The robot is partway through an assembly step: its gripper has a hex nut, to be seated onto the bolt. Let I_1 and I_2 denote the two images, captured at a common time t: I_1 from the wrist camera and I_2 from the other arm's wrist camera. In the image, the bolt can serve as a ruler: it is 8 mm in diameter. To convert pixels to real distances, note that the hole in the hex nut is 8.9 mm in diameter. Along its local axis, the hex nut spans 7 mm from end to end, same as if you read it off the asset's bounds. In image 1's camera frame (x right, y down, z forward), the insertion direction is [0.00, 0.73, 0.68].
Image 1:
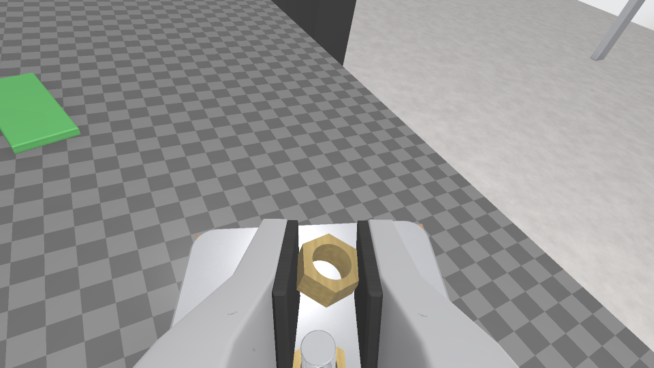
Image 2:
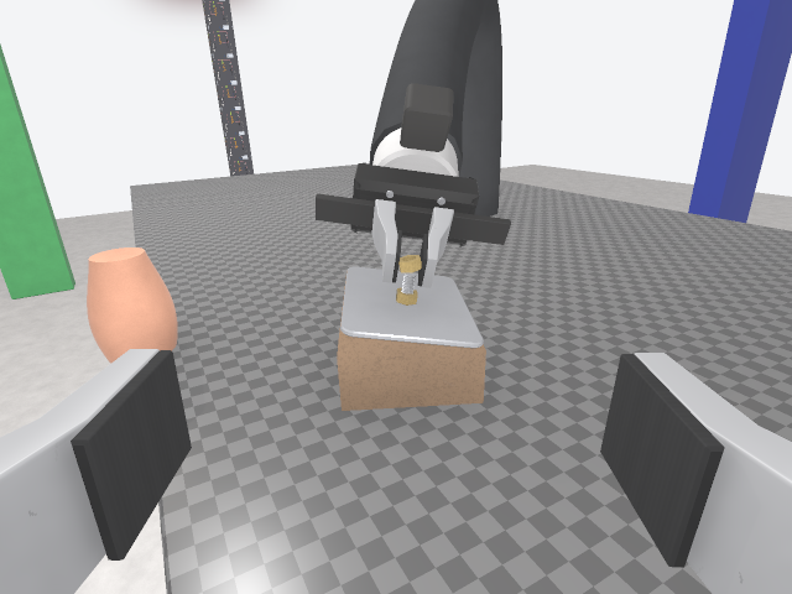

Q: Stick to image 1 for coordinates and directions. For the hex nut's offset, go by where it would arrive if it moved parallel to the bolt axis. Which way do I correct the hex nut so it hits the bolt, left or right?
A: left
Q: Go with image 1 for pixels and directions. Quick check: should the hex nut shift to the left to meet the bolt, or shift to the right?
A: It should shift to the left.
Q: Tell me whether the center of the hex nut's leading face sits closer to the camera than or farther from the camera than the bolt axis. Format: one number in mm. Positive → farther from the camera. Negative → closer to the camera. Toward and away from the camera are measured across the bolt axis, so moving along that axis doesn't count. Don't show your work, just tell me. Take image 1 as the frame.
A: 12.5
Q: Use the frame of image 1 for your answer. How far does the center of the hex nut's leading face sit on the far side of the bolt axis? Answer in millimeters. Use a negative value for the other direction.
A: 12.5
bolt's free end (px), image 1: [318, 347]
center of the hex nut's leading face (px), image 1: [323, 277]
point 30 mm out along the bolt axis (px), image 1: [315, 268]
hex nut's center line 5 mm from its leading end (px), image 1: [329, 265]
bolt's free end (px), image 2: [410, 274]
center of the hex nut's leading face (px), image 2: [410, 269]
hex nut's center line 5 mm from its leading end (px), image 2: [409, 261]
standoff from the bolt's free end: 7.3 mm
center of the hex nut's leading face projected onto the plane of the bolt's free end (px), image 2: [409, 280]
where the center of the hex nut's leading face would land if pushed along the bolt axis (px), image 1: [323, 294]
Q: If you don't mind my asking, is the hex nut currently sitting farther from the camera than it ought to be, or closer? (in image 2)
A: closer
